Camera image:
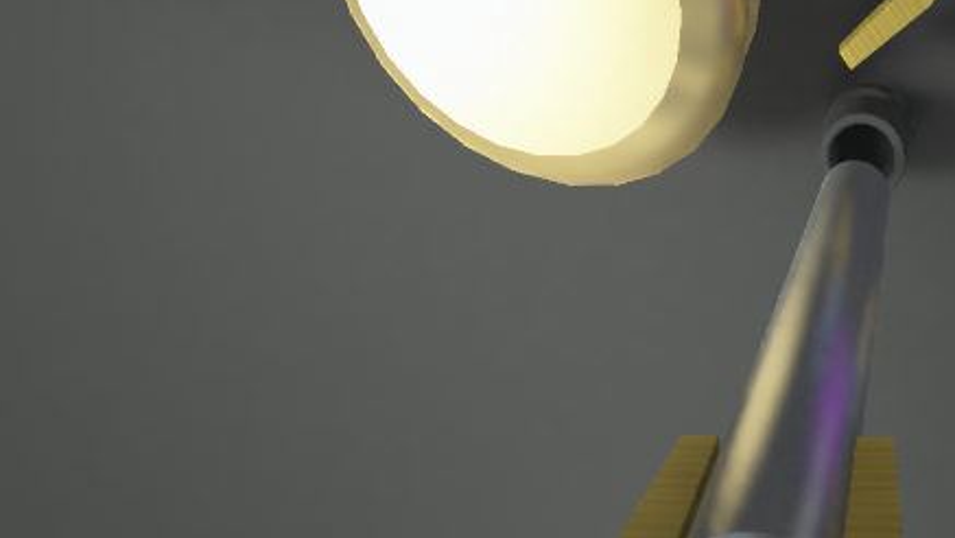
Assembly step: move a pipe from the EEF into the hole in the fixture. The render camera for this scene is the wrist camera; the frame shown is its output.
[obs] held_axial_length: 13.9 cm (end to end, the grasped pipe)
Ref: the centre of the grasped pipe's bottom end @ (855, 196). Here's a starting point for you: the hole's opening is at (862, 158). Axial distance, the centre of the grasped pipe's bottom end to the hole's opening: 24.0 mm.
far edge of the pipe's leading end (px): (847, 228)
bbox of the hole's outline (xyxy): [829, 124, 894, 191]
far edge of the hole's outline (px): (854, 190)
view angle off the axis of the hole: 15°
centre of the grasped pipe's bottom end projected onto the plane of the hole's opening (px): (862, 170)
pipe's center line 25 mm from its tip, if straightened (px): (847, 229)
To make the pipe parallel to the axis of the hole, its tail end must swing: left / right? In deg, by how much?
0°
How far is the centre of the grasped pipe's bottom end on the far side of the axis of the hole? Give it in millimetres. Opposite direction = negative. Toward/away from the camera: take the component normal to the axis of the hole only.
3
